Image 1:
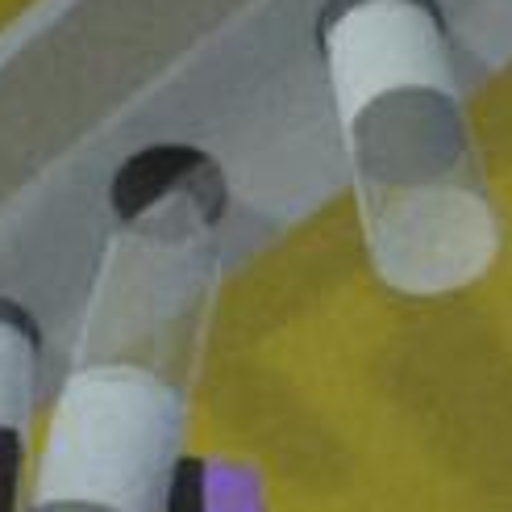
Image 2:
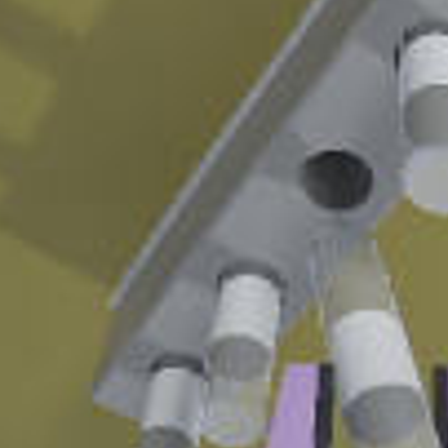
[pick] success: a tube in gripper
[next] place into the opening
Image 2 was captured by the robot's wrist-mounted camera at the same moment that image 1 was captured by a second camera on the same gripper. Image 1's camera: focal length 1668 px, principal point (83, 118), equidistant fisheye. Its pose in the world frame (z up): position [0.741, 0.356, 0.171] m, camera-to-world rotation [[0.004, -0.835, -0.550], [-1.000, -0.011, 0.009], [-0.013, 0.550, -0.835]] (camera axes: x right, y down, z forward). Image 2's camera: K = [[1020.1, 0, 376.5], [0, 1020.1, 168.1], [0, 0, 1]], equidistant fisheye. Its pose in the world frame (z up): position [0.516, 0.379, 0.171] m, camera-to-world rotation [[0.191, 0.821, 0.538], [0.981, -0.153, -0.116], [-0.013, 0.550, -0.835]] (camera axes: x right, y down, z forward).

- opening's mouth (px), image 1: (170, 195)
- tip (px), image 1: (180, 200)
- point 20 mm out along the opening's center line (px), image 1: (175, 301)
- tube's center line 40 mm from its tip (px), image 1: (113, 445)
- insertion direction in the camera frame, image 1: [0.01, -0.55, 0.83]
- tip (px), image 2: (334, 222)
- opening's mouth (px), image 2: (335, 181)
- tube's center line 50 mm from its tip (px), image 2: (381, 400)
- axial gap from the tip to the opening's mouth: 7.2 mm
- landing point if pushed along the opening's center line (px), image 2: (336, 200)
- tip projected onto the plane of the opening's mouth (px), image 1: (178, 164)

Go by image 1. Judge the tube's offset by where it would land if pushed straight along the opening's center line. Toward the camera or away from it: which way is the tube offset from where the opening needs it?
Toward

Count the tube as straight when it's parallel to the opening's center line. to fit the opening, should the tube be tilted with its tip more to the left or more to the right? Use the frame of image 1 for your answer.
left

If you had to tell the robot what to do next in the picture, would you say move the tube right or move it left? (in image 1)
I'd say move it left.

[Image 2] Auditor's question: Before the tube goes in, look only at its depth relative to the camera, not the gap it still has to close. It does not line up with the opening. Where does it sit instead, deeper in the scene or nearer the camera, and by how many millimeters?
Deeper in the scene, 4.5 mm

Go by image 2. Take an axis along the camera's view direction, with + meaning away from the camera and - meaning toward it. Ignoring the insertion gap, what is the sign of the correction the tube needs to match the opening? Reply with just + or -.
-

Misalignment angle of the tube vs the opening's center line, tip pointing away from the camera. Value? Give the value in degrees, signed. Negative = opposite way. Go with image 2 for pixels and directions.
4

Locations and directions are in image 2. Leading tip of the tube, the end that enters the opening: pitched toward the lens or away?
Away
